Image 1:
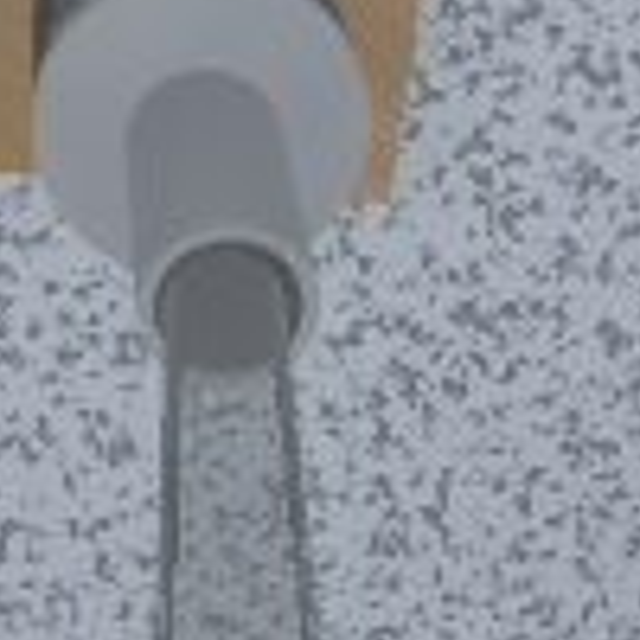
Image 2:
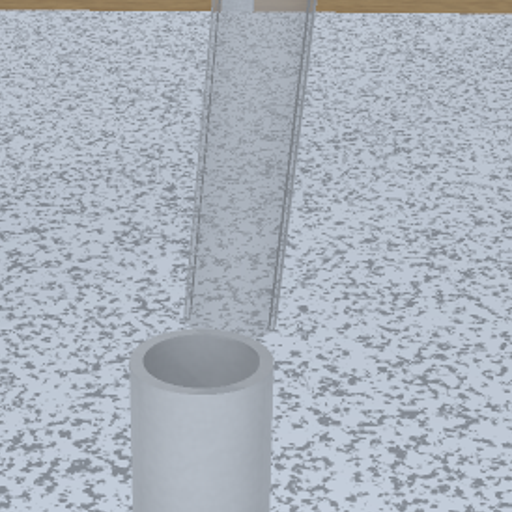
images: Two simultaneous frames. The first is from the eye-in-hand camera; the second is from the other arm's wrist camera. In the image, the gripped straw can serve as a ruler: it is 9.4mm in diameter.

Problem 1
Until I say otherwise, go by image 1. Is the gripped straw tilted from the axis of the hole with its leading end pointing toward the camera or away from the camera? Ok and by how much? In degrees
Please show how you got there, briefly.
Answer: If it were straight, the gripped straw would be seen about 30° from end-on
It's seen about 25° from end-on
Its rear end leans 30 - 25 = 5° toward the camera, so its leading end points away from the camera
Answer: 5° away
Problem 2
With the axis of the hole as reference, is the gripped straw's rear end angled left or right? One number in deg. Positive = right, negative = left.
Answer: -2
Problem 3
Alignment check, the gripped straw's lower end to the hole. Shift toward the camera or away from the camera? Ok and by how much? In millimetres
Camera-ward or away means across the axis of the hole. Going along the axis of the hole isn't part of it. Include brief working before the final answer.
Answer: Image 1: leading end at (223, 307), hole at (228, 308)
Image 2: leading end at (230, 318), hole at (201, 360)
Let g be the gap along the axis, d the offset away from image 1's camera, and s the offset to the right in image 1
s ≈ -0.4 mm
In image 1 it looks -0.2 mm out along the axis: 0.49 g + 0.87 d = -0.2
In image 2 it looks 4.2 mm out along the axis: 0.89 g + 0.3 d - 0.35 s = 4.2
Solving: g = 5.7 mm, d = -3.5 mm
Answer: 3.5 mm away
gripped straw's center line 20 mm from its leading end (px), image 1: (230, 432)
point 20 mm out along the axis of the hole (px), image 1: (246, 447)
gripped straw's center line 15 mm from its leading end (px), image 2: (244, 180)
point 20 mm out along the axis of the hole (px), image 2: (201, 179)
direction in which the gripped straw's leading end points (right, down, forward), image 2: [-0.07, 0.89, 0.44]
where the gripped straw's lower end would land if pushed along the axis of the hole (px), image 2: (229, 369)
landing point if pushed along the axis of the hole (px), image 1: (218, 270)
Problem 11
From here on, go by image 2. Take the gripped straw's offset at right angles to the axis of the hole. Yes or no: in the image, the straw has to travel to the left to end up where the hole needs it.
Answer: Yes
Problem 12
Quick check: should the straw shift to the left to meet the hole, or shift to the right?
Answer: It should shift to the left.
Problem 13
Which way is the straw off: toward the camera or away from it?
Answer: Toward the camera, 2.0 mm.
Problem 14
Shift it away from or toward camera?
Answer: Away
